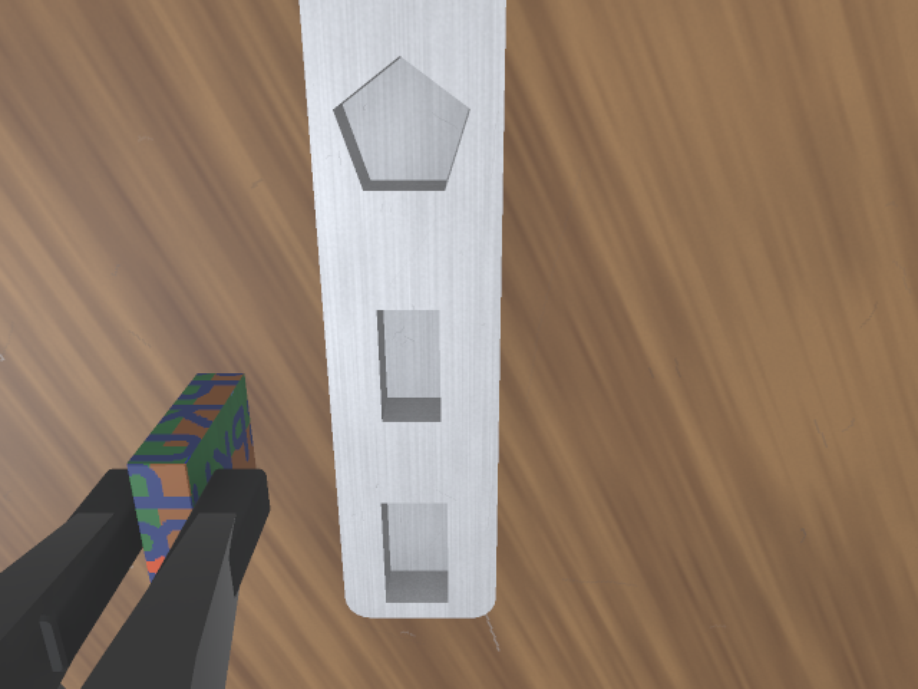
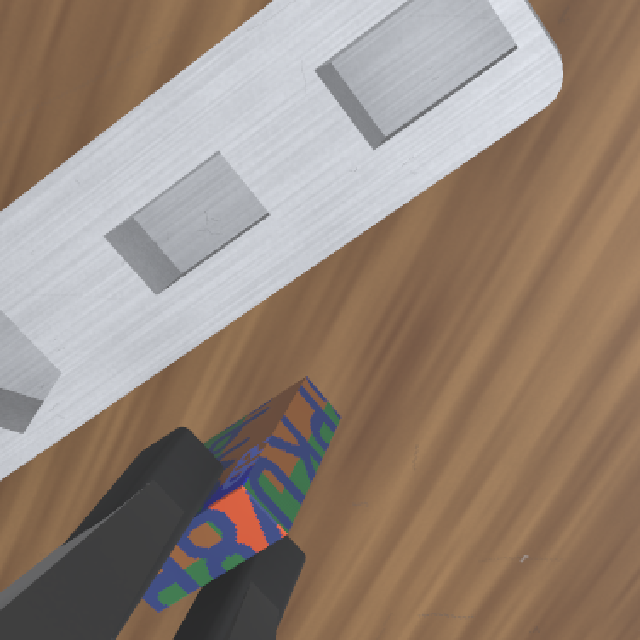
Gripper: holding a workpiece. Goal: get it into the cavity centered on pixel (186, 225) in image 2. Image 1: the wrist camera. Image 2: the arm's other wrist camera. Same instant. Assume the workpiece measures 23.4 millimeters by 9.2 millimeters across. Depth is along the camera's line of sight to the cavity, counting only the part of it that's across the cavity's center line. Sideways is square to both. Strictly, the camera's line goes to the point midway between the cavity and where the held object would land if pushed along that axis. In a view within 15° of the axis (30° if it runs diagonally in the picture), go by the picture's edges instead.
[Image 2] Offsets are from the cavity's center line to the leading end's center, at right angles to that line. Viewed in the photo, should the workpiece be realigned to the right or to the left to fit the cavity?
Left
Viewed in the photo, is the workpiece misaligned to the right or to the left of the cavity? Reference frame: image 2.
Right
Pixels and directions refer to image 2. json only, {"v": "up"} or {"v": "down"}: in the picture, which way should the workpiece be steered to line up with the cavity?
{"v": "up"}
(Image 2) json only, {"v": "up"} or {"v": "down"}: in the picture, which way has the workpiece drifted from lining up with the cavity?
{"v": "down"}
